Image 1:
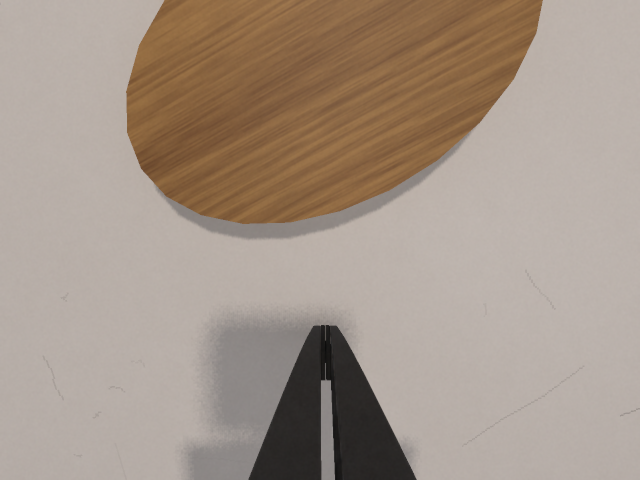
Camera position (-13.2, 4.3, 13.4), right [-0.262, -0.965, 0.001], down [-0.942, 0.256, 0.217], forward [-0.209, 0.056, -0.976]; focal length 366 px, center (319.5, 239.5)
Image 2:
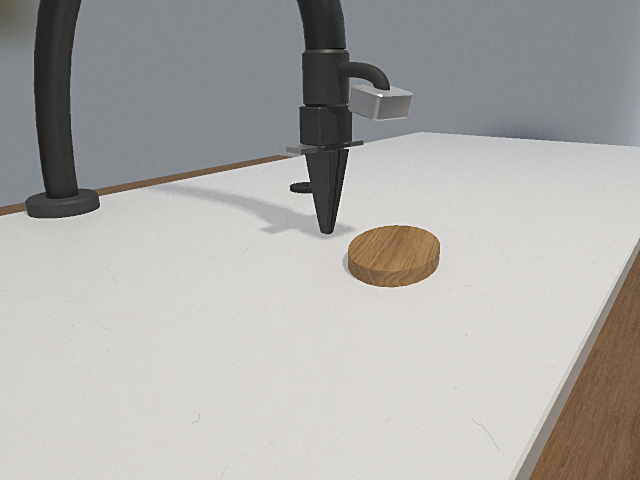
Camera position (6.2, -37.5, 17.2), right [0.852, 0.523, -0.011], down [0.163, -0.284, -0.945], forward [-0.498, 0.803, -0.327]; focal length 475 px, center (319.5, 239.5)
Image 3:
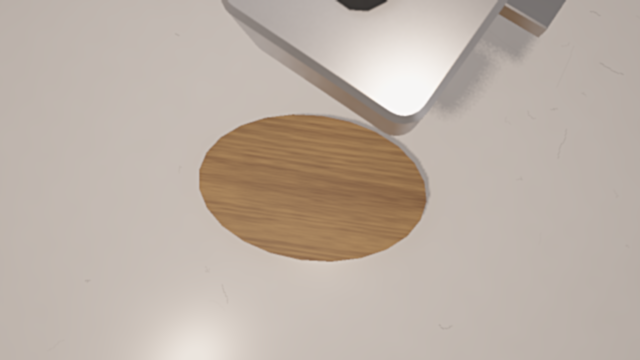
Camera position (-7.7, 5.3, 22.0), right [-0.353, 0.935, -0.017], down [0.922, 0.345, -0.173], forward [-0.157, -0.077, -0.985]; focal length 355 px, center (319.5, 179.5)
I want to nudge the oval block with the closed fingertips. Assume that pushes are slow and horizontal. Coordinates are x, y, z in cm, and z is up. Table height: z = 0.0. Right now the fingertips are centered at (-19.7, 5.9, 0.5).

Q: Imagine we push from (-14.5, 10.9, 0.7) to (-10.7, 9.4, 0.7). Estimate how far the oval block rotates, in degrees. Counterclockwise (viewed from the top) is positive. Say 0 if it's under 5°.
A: -14
